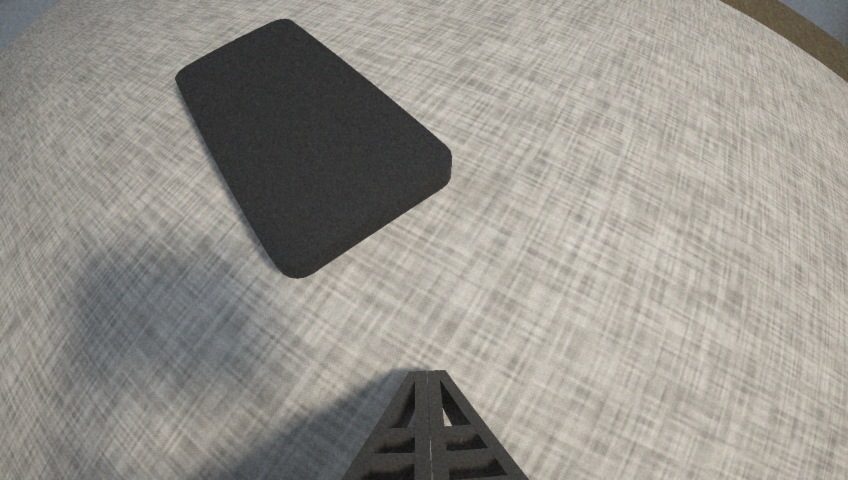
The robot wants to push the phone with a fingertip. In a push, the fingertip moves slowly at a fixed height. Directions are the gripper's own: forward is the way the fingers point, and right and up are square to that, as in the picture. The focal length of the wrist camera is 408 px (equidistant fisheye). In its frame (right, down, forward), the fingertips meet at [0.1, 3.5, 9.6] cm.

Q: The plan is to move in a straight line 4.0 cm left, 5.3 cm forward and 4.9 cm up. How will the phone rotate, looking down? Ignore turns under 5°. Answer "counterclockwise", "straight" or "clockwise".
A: straight
